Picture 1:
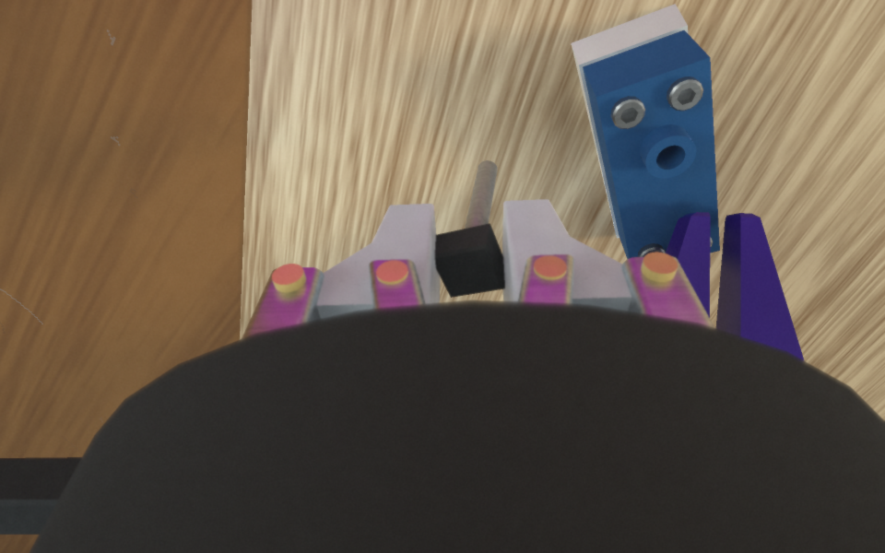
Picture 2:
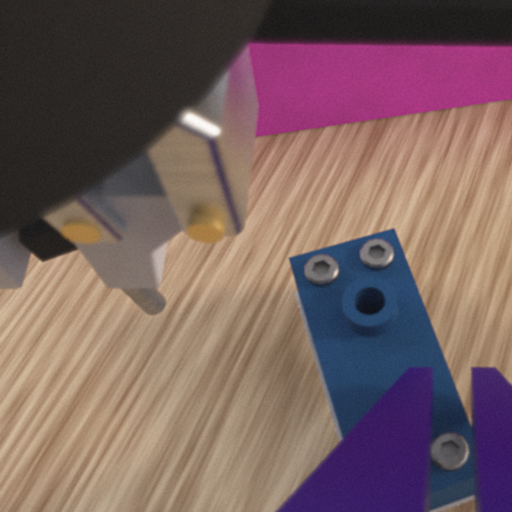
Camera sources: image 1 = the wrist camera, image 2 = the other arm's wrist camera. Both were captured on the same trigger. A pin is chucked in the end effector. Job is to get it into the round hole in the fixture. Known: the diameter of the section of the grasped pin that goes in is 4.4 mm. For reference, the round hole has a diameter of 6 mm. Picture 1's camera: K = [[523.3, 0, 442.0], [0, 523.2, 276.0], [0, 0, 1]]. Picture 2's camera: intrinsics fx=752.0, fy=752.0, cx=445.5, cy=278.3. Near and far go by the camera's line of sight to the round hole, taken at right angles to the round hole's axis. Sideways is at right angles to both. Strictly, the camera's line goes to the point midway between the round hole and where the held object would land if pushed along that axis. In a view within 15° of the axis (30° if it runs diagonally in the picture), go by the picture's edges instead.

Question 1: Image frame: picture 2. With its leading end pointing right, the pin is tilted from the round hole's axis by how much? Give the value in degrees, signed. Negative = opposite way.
+8
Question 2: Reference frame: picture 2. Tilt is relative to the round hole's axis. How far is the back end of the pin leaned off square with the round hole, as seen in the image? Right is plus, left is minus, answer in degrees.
-8°
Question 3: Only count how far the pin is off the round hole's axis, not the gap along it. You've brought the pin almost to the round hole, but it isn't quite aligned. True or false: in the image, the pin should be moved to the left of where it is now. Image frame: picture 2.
False
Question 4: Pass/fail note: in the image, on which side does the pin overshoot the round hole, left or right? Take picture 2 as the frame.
Left
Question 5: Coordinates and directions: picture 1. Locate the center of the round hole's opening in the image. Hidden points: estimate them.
(670, 157)
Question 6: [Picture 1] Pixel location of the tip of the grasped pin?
(487, 169)
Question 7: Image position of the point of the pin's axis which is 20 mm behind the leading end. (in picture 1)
(477, 224)
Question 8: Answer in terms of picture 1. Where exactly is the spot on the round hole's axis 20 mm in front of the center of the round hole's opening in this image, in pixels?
(702, 212)
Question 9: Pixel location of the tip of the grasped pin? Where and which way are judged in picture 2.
(154, 304)
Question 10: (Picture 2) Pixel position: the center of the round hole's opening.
(369, 301)
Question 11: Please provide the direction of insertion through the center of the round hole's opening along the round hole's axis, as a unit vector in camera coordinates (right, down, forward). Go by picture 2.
[-0.05, 0.47, 0.88]
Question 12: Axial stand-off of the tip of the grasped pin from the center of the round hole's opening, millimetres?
0.5 mm
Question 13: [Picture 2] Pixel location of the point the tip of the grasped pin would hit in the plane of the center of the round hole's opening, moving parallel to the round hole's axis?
(155, 305)
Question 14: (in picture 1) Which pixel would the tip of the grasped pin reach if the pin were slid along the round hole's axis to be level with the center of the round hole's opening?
(487, 168)
